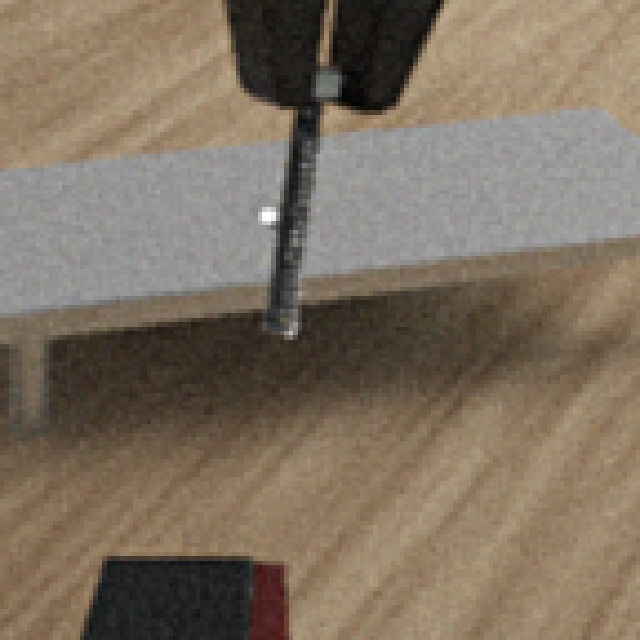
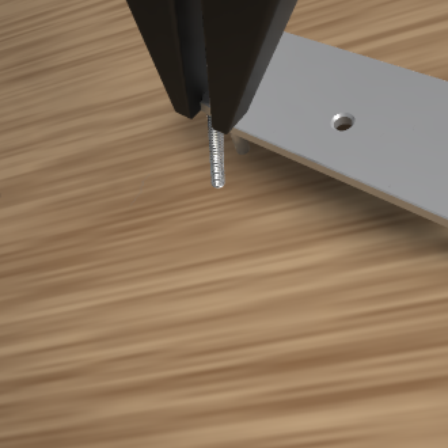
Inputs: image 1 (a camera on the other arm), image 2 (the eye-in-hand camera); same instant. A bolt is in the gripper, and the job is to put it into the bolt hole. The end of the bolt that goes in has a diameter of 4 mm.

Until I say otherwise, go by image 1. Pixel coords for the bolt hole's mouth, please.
x=287, y=220
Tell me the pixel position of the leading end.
x=278, y=331
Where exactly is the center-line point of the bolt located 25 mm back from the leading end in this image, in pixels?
x=307, y=116
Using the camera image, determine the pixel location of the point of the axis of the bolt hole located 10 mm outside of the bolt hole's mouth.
x=291, y=150
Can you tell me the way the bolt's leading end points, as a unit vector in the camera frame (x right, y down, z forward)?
[-0.14, 0.98, 0.12]
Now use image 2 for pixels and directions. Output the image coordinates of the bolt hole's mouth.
x=342, y=121
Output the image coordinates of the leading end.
x=217, y=183
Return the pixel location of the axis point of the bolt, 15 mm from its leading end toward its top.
x=216, y=145
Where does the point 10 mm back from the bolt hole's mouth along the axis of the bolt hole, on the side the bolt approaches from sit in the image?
x=339, y=96
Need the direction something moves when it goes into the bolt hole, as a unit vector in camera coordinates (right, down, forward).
[0.28, 0.44, 0.85]
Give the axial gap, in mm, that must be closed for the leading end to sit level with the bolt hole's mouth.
5.2 mm
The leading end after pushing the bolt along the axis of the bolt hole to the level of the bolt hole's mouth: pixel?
x=222, y=194
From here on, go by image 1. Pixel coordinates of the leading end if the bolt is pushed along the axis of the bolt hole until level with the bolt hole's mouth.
x=276, y=371
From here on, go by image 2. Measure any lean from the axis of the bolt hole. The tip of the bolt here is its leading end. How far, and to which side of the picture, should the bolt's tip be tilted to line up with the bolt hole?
15° to the right
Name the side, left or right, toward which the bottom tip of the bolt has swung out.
left
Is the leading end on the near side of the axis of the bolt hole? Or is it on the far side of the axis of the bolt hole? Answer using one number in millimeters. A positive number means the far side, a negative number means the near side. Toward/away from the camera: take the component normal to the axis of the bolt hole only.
-12.7
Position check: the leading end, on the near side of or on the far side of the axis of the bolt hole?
near side
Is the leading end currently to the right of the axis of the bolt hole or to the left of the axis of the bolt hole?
left
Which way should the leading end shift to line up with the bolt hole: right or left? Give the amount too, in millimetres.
right, 39.7 mm
